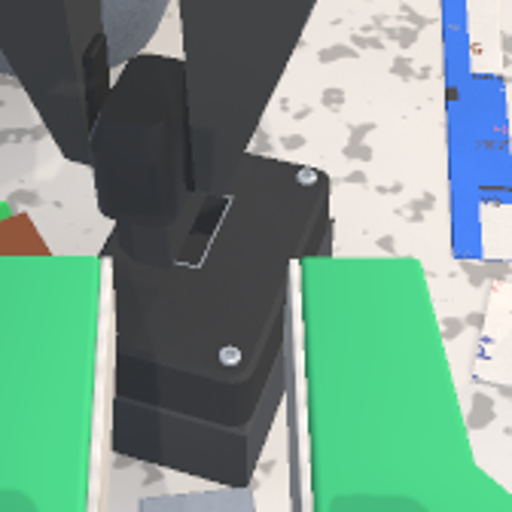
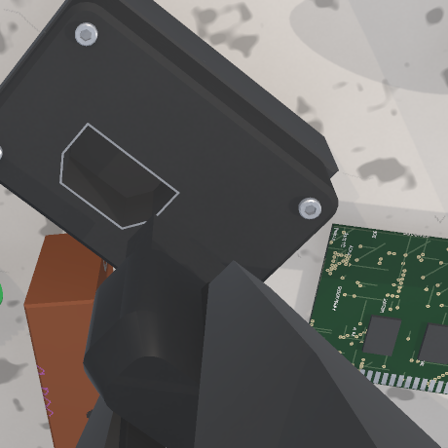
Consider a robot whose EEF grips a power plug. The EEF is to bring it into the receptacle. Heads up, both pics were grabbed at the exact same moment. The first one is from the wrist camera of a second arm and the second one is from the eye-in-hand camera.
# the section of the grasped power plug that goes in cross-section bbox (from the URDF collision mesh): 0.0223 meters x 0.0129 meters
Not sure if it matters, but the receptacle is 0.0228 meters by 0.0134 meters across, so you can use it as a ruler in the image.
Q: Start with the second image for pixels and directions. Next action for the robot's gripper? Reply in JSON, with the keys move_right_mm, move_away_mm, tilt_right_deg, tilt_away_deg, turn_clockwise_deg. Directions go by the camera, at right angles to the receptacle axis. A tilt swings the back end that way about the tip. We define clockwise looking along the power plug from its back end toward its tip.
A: {"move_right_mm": -14.3, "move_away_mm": -9.4, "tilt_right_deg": 0, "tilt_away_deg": -3, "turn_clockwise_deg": 0}
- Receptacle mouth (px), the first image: (186, 224)
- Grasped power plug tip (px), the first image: (160, 226)
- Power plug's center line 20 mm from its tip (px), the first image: (152, 157)
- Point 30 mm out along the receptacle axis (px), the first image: (184, 125)
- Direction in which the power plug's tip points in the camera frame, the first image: [0.10, 0.71, 0.70]
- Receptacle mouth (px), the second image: (112, 182)
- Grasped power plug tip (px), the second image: (178, 269)
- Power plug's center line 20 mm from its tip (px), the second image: (176, 335)
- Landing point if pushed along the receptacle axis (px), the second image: (178, 230)
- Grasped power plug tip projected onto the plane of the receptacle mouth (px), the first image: (162, 278)
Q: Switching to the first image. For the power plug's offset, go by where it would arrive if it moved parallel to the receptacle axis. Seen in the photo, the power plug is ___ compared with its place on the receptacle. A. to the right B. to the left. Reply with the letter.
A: B
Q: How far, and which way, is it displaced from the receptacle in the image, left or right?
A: 6 mm left
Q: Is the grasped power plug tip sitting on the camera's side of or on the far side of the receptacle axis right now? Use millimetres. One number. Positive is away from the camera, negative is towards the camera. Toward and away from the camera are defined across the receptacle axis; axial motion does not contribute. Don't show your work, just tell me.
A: -16
